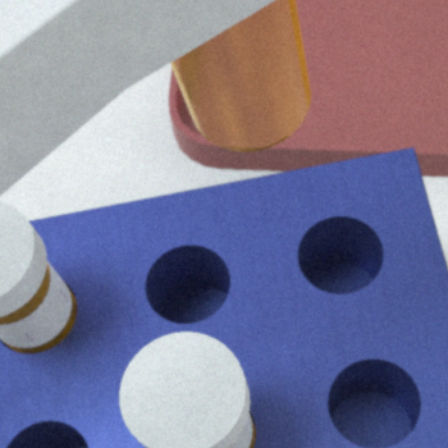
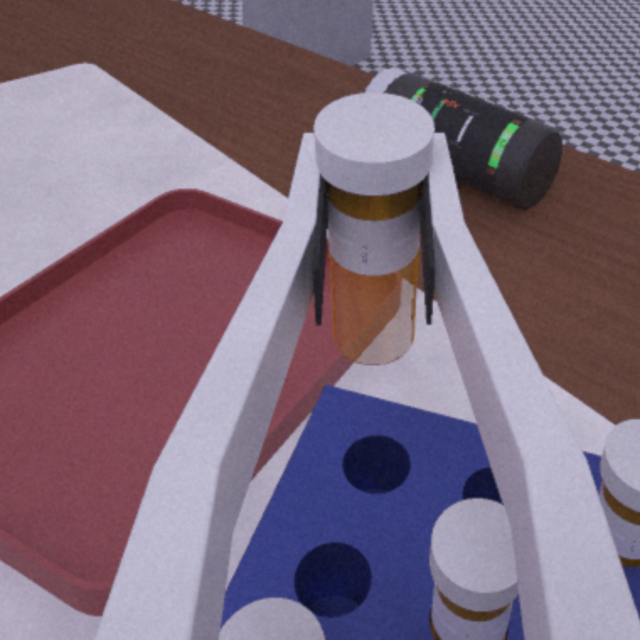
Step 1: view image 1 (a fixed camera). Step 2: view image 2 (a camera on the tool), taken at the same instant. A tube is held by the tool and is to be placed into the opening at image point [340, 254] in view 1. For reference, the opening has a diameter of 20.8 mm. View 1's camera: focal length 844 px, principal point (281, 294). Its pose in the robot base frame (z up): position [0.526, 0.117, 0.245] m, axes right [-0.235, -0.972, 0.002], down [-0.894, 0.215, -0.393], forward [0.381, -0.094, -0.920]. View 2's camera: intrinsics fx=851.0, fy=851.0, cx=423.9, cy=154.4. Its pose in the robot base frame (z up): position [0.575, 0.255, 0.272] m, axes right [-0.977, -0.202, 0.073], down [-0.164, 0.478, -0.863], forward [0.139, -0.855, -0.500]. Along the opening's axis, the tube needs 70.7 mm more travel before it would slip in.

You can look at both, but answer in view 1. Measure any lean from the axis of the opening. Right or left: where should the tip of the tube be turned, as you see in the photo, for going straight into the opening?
left
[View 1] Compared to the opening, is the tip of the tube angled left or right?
Right.
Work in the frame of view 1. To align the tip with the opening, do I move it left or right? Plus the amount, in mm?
14.6 mm right
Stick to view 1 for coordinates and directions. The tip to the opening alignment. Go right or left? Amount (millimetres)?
14.6 mm right
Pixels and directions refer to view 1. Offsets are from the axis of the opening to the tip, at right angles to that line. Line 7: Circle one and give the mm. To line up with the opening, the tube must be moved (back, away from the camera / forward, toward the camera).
Back, away from the camera, 4.2 mm
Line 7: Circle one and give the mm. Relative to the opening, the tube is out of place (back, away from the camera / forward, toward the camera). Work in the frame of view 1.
Forward, toward the camera, 4.2 mm
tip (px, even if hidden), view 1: (251, 102)
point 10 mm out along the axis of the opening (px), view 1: (340, 236)
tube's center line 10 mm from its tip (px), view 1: (240, 64)
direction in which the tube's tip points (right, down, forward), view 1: [0.13, 0.37, 0.92]
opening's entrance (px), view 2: (376, 463)
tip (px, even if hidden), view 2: (374, 335)
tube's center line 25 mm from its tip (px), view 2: (374, 261)
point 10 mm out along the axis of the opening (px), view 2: (377, 442)
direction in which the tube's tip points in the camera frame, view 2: [-0.04, 0.79, 0.61]
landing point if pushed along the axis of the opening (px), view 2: (368, 508)
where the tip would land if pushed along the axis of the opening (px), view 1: (281, 275)
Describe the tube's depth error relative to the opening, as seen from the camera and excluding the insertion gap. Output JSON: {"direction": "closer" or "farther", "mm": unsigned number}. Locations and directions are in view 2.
{"direction": "closer", "mm": 15.1}
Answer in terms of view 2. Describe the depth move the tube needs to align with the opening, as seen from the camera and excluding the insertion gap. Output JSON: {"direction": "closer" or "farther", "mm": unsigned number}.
{"direction": "farther", "mm": 15.1}
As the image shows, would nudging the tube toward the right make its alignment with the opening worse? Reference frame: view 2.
No
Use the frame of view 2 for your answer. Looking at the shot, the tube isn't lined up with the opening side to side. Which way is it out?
Left
